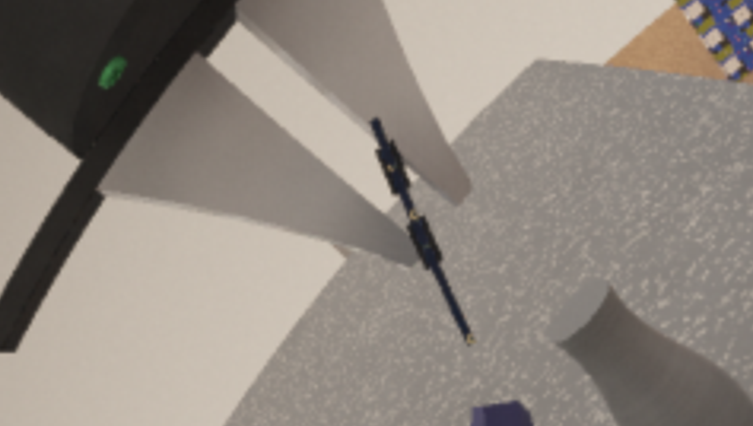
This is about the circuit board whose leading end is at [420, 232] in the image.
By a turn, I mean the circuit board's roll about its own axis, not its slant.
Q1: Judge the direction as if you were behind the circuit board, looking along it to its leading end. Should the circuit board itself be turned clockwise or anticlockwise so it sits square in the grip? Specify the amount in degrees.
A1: Clockwise, 24 degrees
